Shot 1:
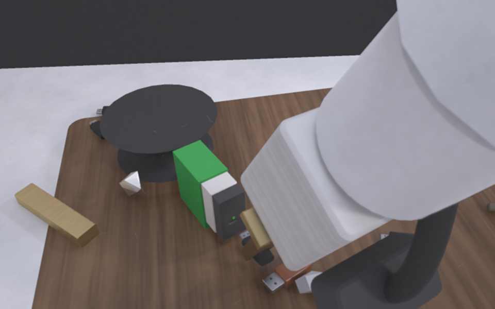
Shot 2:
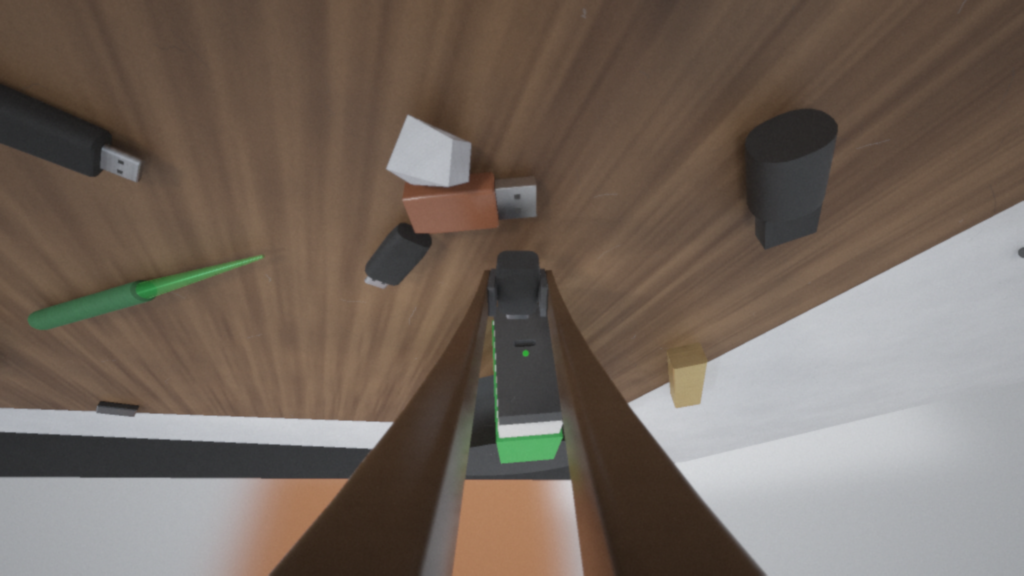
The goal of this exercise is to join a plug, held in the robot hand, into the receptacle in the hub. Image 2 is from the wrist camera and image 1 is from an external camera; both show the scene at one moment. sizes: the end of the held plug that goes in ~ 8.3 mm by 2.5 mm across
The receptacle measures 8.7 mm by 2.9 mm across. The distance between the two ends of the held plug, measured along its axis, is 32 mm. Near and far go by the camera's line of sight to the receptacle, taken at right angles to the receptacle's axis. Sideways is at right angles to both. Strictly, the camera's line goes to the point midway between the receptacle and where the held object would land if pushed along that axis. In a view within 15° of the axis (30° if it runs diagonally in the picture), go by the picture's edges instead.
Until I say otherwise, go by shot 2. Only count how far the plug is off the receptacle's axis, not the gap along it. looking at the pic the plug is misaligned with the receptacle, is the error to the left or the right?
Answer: to the left

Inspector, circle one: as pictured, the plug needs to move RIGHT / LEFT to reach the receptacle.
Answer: Right

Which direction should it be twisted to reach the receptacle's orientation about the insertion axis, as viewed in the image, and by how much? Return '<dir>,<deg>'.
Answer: counterclockwise,4

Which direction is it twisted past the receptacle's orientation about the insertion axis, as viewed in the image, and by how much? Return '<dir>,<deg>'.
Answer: clockwise,4

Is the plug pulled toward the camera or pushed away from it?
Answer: pushed
